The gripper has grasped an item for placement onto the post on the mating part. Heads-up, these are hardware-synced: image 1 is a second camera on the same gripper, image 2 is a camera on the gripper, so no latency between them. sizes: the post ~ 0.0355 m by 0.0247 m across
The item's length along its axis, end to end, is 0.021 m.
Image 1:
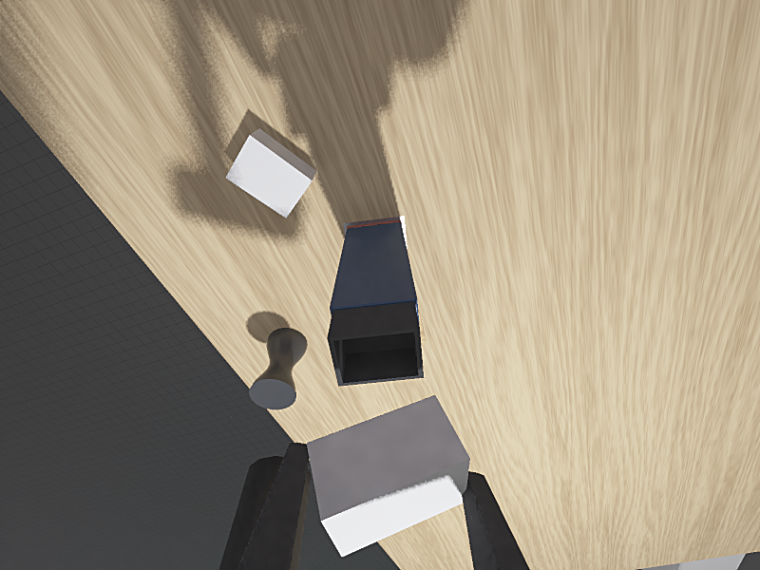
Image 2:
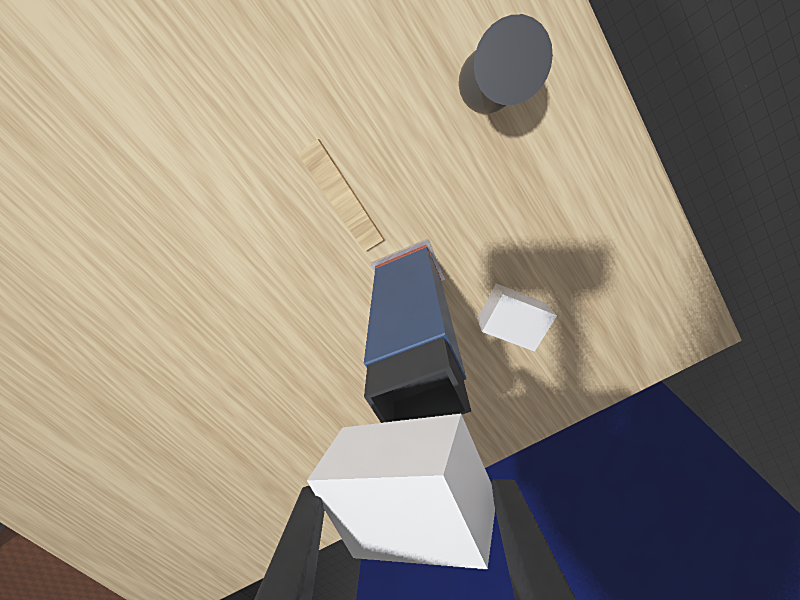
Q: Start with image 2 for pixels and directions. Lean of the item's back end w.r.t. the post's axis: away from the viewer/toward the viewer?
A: toward

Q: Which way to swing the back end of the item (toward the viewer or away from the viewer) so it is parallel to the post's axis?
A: away

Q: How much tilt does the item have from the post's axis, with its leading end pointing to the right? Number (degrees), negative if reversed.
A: 20

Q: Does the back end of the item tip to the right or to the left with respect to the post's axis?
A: left

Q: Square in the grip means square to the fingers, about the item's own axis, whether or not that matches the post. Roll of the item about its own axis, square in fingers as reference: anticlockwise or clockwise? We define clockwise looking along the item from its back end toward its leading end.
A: anticlockwise

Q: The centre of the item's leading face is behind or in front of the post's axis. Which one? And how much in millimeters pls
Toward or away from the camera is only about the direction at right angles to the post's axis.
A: 8 mm in front

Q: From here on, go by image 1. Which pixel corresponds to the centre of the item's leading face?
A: (378, 442)

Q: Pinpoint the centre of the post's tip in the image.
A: (377, 358)

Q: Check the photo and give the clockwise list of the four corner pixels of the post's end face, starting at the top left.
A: (326, 338), (419, 328), (424, 377), (338, 386)

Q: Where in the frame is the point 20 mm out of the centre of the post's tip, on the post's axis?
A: (377, 396)

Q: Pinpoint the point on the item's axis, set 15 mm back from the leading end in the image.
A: (394, 488)

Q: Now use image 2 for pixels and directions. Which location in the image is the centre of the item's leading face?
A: (416, 459)

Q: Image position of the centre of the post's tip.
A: (418, 404)

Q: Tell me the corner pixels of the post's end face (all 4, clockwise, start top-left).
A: (363, 396), (449, 366), (471, 411), (390, 438)

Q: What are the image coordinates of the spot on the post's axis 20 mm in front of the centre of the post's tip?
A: (421, 445)

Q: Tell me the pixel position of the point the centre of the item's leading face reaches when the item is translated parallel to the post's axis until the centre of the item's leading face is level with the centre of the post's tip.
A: (412, 389)

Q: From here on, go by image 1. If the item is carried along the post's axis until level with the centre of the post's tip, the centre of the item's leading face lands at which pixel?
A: (377, 374)

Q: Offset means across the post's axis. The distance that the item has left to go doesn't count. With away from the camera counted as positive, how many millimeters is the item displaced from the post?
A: 8 mm
